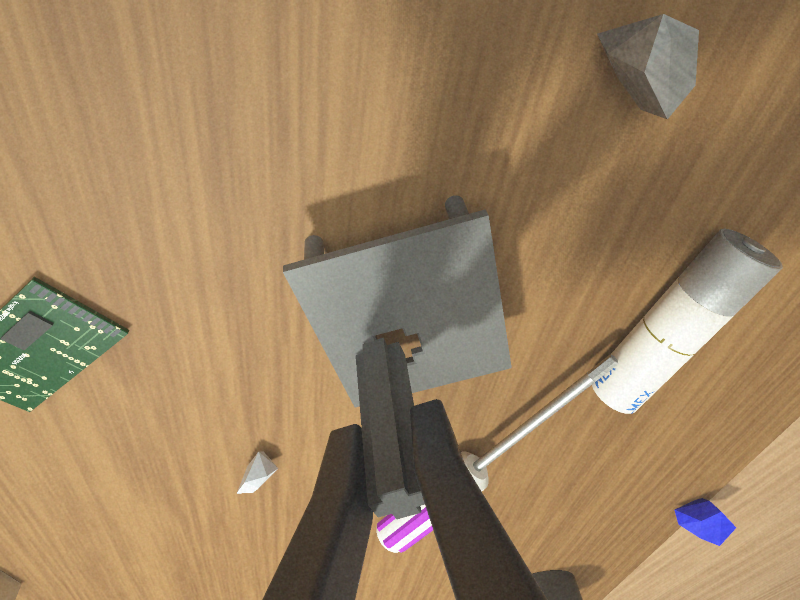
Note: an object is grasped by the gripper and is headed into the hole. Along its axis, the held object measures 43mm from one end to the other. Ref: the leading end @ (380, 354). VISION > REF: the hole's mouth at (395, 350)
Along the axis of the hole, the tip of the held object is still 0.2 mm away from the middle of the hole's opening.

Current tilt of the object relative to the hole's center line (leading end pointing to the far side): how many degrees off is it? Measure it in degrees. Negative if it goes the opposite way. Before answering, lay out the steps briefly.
Leading end at (380, 354)
30 mm back along its center line: (393, 450)
If it were straight, that would be at (392, 450)
The difference has a component of 0.4 px to the far side
At about 2.35 px/mm, that's 0.4 / 2.35 = 0.2 mm
Its rear end leans asin(0.2 / 30) = 0° that way
Answer: 0
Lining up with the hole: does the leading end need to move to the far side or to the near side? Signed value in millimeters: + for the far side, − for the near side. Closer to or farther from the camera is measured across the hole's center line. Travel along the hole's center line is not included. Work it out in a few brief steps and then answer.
Leading end at (380, 354), hole at (395, 350)
Gap along the axis ≈ 0.2 mm
Pushed straight in, it lands at (380, 353)
Its miss has a component of 1.4 px to the far side
Scale that way ≈ 2.44 px/mm
Offset = 1.4 / 2.44 = 0.6 mm
Answer: -0.6
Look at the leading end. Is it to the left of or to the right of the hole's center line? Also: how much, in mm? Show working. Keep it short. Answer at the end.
Leading end at (380, 354), hole at (395, 350)
Gap along the axis ≈ 0.2 mm
Pushed straight in, it lands at (380, 353)
Its miss has a component of 15.4 px left
Scale that way ≈ 3.62 px/mm
Offset = 15.4 / 3.62 = 4.3 mm
Answer: 4.3 mm left
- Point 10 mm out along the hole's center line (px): (399, 378)
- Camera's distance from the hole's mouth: 14.1 cm
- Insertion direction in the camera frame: [-0.12, -0.66, 0.74]
